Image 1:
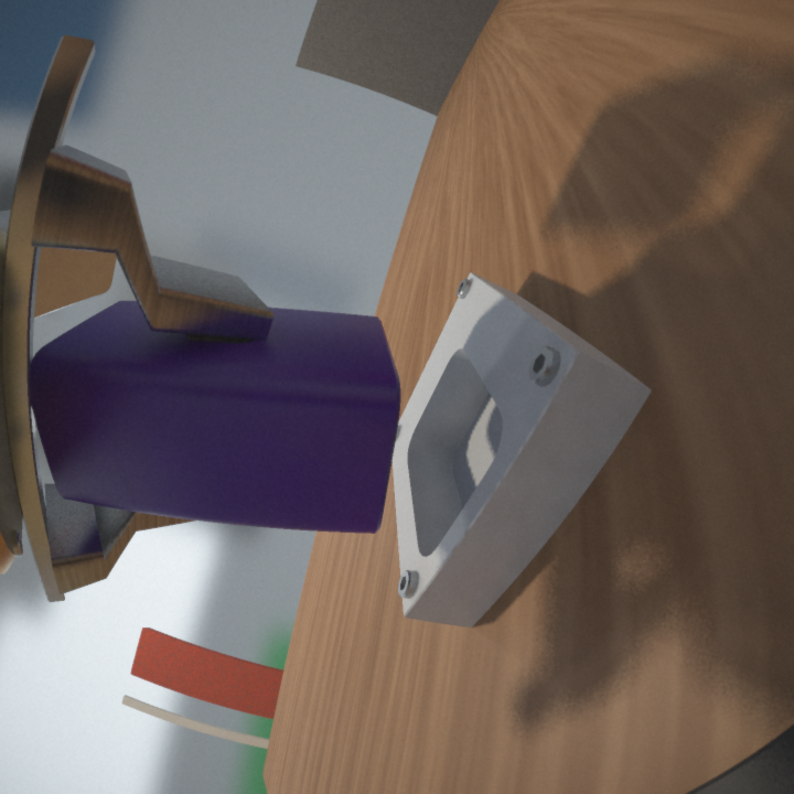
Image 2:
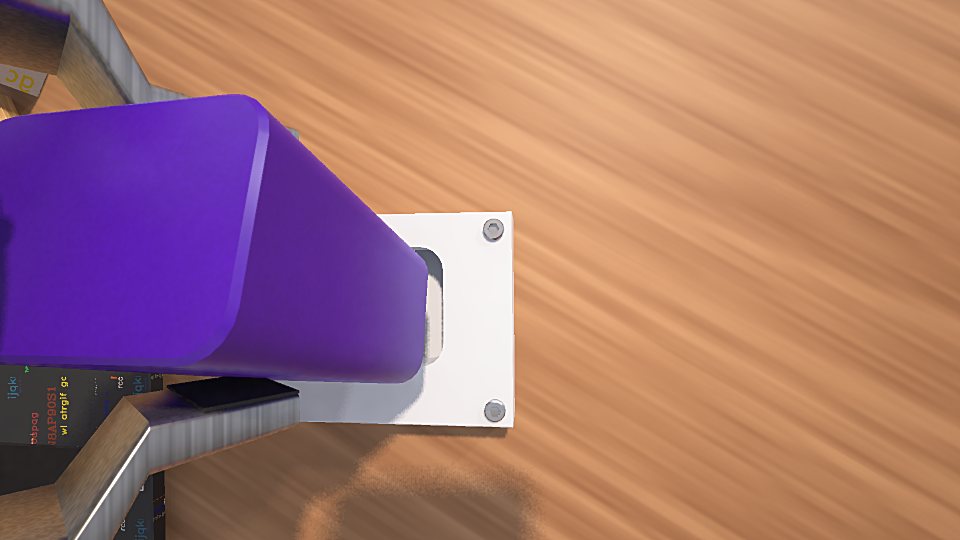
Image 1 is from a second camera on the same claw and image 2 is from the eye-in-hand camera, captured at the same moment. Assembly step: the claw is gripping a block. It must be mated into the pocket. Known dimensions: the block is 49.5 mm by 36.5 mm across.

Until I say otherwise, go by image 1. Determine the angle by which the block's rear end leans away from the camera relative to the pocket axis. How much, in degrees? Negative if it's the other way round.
3

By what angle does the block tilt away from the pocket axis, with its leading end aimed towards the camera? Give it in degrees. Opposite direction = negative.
3

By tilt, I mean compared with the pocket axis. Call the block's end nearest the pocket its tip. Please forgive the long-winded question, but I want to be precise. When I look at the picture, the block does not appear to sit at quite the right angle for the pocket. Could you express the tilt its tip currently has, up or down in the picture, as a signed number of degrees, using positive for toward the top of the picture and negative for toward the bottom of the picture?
+15°

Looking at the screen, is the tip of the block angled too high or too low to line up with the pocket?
Too high
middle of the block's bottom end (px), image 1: (378, 414)
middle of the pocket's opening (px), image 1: (443, 441)
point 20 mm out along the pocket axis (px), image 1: (367, 415)
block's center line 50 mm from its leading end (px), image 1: (170, 397)
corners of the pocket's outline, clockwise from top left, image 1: (458, 341), (511, 431), (420, 570), (405, 447)
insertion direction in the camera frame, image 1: [0.92, 0.33, 0.22]
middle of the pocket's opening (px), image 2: (365, 306)
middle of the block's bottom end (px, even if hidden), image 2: (342, 315)
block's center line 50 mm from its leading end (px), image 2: (211, 268)
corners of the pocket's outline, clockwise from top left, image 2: (289, 248), (442, 246), (443, 367), (289, 364)
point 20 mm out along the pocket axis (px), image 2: (339, 311)
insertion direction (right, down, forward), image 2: [0.11, 0.01, 0.99]
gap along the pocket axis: 17.7 mm
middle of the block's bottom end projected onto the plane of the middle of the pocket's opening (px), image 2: (364, 310)
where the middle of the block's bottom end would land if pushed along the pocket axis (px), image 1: (445, 437)
